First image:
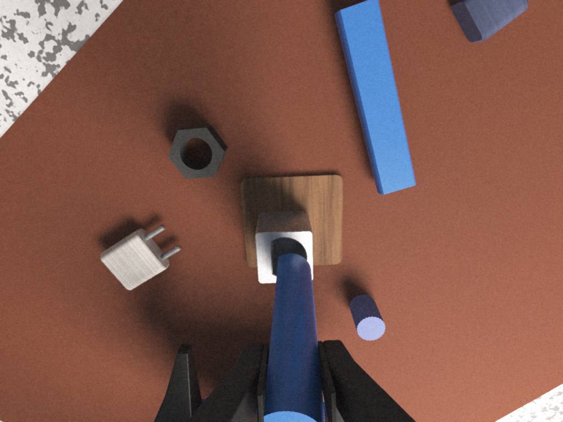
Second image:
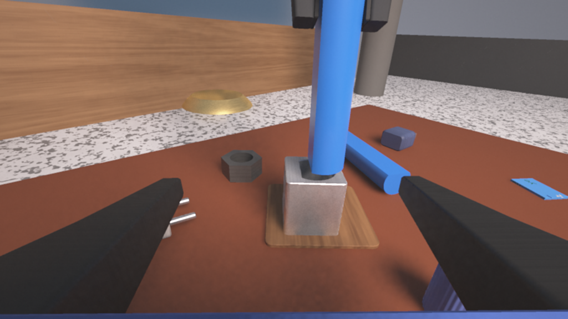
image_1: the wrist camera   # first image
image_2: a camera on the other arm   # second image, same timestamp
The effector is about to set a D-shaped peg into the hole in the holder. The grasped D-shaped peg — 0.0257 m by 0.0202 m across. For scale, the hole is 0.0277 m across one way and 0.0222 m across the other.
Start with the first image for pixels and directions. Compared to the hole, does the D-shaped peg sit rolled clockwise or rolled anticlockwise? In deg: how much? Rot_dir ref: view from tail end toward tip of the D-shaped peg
0.0°
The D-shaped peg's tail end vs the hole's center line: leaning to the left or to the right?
Left
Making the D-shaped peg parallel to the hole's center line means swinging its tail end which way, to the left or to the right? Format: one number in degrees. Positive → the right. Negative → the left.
2.1
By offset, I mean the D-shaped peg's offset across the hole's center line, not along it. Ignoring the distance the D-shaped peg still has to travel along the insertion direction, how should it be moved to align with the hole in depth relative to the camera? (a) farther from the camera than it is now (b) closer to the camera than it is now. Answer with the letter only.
b
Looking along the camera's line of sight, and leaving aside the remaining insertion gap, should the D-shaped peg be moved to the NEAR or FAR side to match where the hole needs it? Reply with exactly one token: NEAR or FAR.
NEAR
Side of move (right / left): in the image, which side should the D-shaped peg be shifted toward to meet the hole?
Left
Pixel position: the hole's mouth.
(284, 258)
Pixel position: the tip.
(290, 272)
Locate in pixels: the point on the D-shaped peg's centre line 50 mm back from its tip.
(289, 321)
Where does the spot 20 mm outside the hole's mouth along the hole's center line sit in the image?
(285, 273)
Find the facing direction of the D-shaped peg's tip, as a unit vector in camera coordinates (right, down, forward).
[0.03, -0.32, 0.95]
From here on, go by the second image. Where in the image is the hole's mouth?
(313, 168)
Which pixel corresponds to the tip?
(321, 164)
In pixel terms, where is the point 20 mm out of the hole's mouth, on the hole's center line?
(316, 139)
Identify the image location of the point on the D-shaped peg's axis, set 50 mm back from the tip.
(328, 78)
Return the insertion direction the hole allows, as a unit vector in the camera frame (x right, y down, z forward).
[-0.04, 0.90, 0.44]
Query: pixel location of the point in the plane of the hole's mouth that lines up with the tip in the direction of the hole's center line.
(320, 174)
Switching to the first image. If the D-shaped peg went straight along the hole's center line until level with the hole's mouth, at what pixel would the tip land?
(290, 266)
